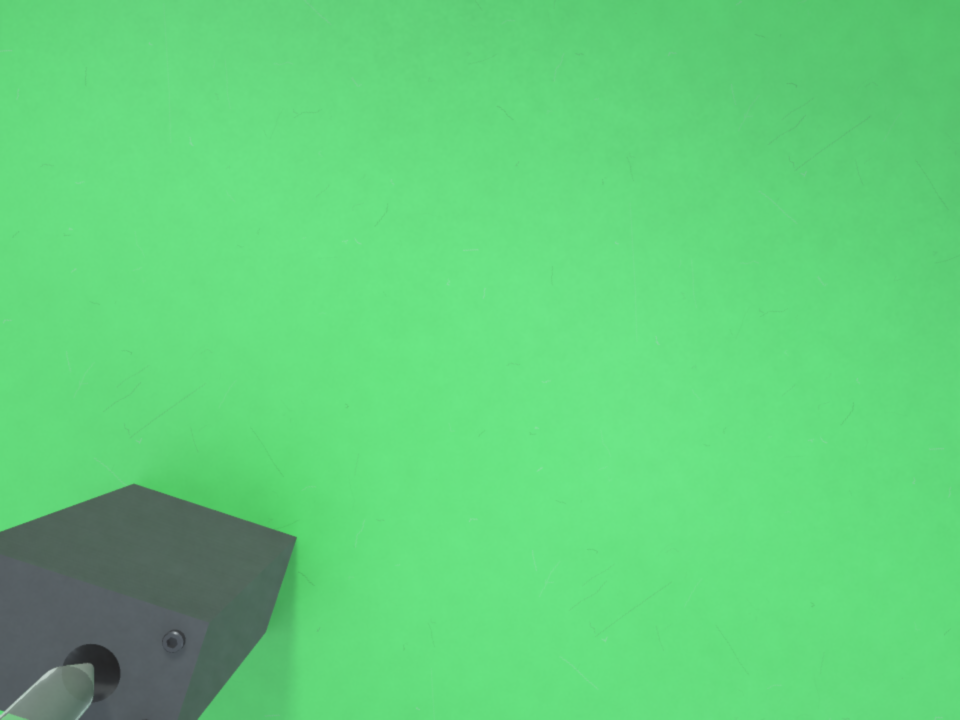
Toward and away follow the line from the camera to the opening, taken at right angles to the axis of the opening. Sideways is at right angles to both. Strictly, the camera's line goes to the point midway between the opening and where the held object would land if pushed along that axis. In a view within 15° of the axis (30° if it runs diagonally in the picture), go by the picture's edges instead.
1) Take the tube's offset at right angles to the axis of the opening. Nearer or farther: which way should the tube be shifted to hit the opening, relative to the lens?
Farther

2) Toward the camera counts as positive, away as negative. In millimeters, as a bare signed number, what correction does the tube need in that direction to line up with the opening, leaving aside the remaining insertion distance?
-1

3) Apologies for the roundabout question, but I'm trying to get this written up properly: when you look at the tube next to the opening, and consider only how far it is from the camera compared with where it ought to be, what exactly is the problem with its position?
It's too close to the camera

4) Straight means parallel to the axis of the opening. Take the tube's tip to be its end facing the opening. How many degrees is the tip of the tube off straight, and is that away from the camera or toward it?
7°, away from the camera

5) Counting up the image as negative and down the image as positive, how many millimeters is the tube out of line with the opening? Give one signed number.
-1 mm

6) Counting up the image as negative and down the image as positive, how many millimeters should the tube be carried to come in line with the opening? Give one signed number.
+1 mm

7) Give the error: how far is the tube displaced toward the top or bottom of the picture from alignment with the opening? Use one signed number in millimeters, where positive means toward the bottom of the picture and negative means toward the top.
-1 mm
